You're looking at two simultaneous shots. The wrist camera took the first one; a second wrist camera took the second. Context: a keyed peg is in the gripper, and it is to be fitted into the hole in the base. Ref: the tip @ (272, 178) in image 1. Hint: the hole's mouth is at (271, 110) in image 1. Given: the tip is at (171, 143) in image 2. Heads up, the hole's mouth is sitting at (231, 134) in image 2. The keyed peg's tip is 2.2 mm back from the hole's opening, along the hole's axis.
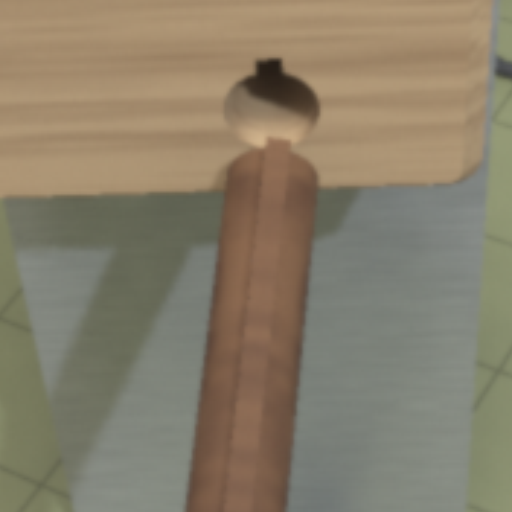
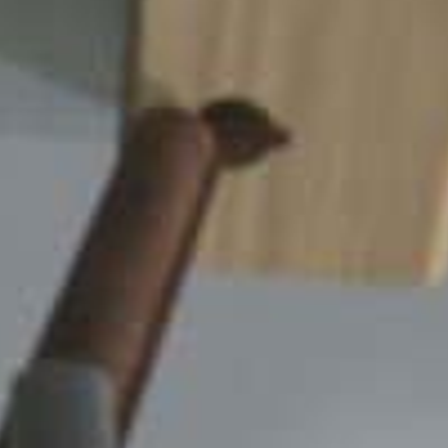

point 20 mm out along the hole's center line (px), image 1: (266, 291)
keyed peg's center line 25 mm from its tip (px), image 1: (243, 439)
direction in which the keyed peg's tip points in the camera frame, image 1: [0.10, -0.90, 0.43]
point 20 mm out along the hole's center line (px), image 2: (221, 280)
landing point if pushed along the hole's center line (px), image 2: (172, 128)
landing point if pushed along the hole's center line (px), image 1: (273, 159)

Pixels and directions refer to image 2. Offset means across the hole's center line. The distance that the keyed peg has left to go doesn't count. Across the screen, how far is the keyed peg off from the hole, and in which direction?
5.2 mm to the left

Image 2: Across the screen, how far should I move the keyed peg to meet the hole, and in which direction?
5.2 mm to the right

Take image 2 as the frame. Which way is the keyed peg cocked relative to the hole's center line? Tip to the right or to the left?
right

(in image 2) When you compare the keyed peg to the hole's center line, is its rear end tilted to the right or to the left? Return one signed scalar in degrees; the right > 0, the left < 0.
-8.3

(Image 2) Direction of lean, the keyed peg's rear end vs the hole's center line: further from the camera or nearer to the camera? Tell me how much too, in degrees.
nearer, 4.4 deg

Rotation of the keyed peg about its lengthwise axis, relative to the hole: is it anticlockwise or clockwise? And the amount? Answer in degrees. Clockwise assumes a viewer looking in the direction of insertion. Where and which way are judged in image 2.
clockwise, 8.8 deg
